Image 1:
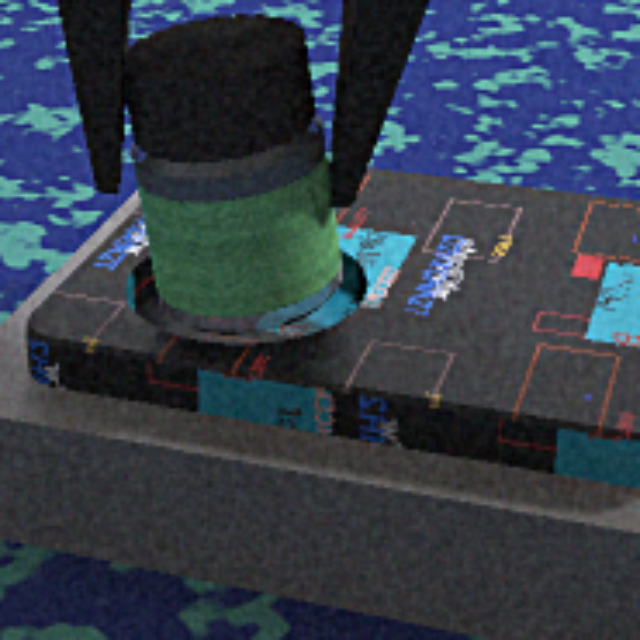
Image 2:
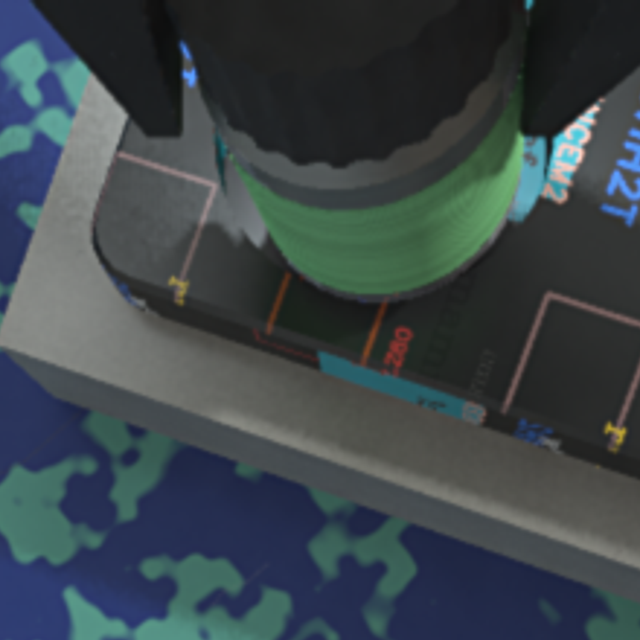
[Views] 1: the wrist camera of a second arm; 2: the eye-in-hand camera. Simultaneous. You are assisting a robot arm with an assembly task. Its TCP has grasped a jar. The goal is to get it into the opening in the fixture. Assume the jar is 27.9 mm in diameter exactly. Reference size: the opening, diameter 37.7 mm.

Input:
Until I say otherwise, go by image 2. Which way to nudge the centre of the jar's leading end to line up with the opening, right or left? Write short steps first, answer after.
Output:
Bottom at [390, 180], opening at [382, 126]
Gap along the axis ≈ 1.6 mm
Pushed straight in, it lands at [390, 187]
Its miss has a component of 8.3 px right
Scale that way ≈ 9.12 px/mm
Offset = 8.3 / 9.12 = 0.9 mm
Answer: left
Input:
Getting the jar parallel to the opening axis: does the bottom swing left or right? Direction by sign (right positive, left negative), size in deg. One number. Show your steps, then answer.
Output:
Bottom at [390, 180]
20 mm back along its center line: [364, 64]
If it were straight, that would be at [392, 60]
The difference has a component of 28.0 px left
At about 11.4 px/mm, that's 28.0 / 11.4 = 2.5 mm
Its top leans asin(2.5 / 20) = 7° that way, so its bottom points right
Answer: -7
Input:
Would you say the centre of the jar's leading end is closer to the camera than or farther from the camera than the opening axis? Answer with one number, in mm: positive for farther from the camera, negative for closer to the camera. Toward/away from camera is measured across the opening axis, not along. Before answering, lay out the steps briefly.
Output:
Image 2: bottom at [390, 180], opening at [382, 126]
Image 1: bottom at [252, 294], opening at [246, 283]
Let g be the gap along the axis, d the offset away from image 2's camera, and s the offset to the right in image 2
s ≈ 0.9 mm
In image 2 it looks -5.0 mm out along the axis: 0.5 g + 0.86 d - 0.01 s = -5.0
In image 1 it looks -1.7 mm out along the axis: 0.88 g + 0.47 d - 0.01 s = -1.7
Solving: g = 1.7 mm, d = -6.8 mm
Answer: -6.8
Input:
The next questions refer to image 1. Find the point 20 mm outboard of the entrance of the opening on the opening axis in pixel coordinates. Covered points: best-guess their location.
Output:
[244, 165]
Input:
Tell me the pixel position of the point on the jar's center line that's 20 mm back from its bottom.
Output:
[233, 174]
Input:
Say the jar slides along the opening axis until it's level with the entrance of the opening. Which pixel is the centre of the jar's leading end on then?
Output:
[253, 303]
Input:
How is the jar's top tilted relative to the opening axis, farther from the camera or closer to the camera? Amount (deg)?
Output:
0°
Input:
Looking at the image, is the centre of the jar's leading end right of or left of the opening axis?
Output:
right
